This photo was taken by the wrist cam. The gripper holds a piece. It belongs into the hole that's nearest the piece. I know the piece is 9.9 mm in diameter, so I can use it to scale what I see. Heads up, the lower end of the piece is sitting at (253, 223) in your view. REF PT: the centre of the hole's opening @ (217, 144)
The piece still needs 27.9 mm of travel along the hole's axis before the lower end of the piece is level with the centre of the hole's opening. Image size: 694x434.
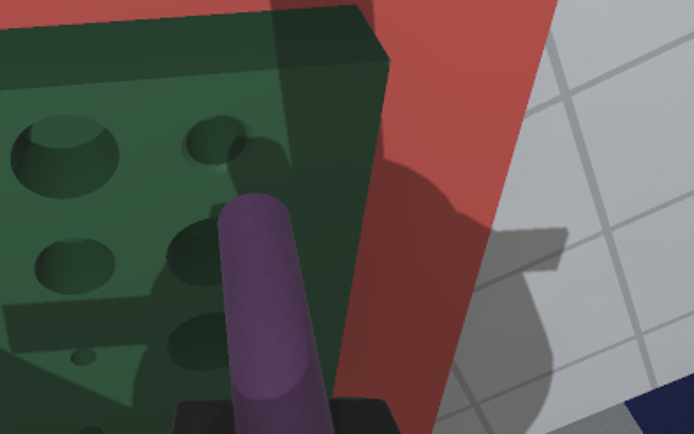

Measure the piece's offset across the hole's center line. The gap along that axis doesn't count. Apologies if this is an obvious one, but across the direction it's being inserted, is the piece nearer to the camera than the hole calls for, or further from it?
nearer
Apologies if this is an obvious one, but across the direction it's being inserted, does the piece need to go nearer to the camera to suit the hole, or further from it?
further
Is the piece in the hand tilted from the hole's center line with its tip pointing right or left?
right
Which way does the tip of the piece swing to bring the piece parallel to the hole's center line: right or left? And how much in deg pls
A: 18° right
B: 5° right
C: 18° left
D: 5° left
D
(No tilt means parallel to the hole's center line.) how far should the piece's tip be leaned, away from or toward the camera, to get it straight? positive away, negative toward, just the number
-9°
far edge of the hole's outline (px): (224, 167)
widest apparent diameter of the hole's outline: 62 px
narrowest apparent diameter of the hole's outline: 48 px
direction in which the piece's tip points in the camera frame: [-0.01, -0.49, 0.87]
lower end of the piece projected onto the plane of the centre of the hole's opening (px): (217, 103)
